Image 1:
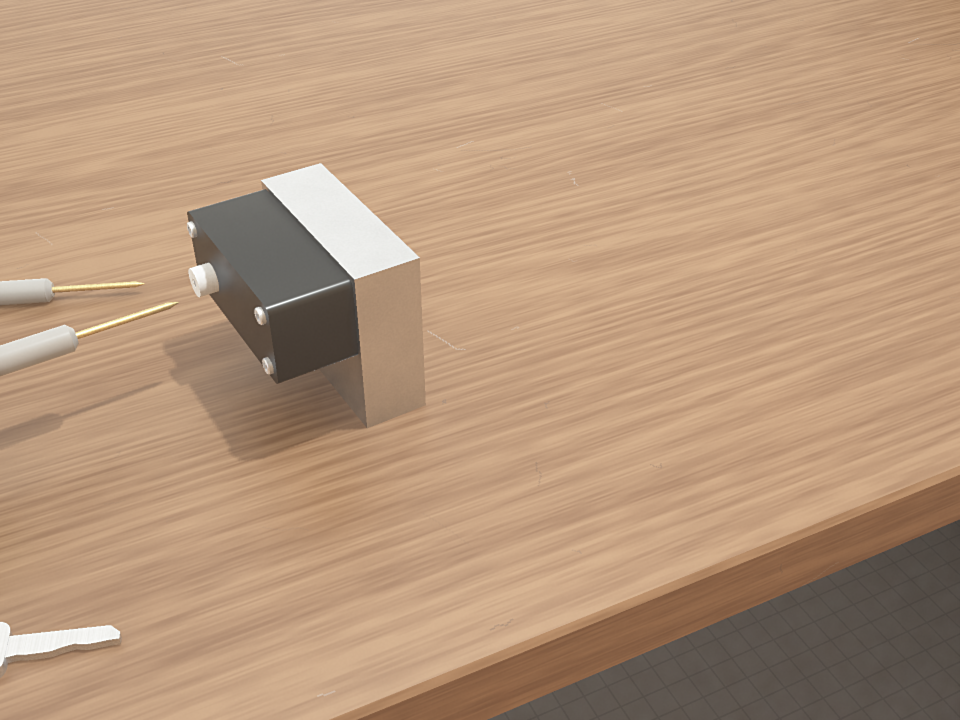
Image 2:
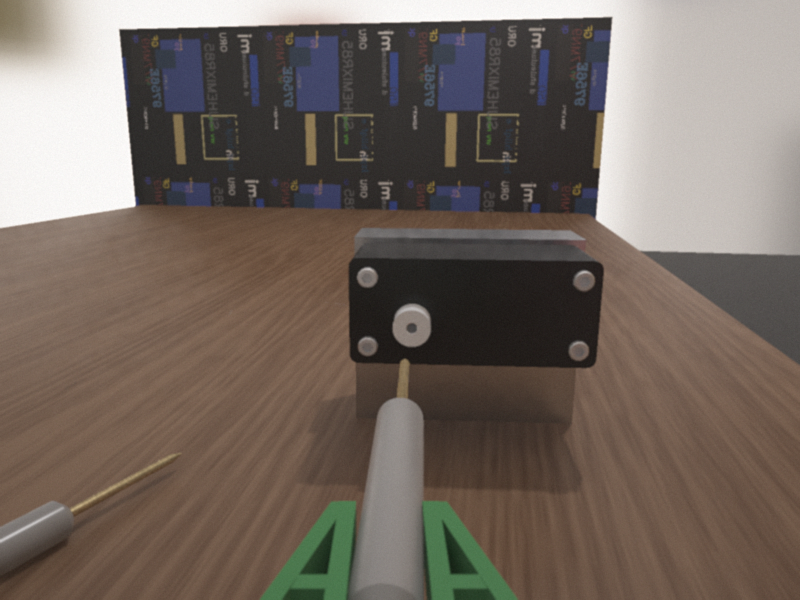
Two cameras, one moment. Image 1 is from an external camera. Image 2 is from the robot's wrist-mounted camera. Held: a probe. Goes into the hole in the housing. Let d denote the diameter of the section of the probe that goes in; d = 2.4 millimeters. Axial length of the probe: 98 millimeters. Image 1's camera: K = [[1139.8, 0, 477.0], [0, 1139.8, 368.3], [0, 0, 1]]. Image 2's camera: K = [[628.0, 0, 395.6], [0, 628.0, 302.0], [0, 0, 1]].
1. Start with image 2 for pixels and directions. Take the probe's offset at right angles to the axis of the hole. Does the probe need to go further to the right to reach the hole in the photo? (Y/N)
Y
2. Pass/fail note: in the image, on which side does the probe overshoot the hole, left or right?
Left
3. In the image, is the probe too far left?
Yes
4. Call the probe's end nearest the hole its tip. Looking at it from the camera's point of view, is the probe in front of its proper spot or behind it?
behind
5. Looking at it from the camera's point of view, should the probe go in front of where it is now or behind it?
front
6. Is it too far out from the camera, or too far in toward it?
Too far out from the camera, 6.9 mm.
